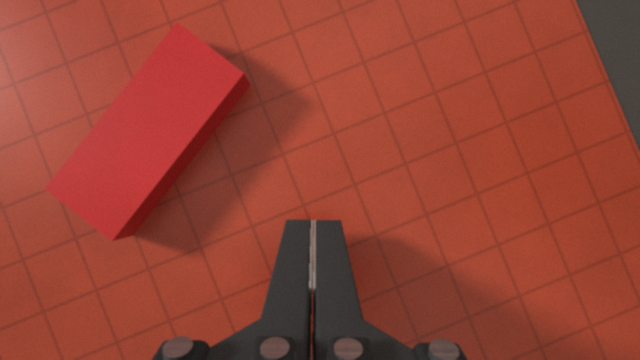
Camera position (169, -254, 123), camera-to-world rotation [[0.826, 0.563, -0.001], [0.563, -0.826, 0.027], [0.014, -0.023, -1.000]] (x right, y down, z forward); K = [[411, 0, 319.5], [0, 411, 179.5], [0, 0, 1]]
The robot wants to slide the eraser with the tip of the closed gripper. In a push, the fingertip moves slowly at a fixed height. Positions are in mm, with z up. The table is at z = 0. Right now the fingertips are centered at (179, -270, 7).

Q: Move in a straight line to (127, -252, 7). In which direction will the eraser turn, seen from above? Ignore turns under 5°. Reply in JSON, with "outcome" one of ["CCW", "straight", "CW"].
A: {"outcome": "CCW"}
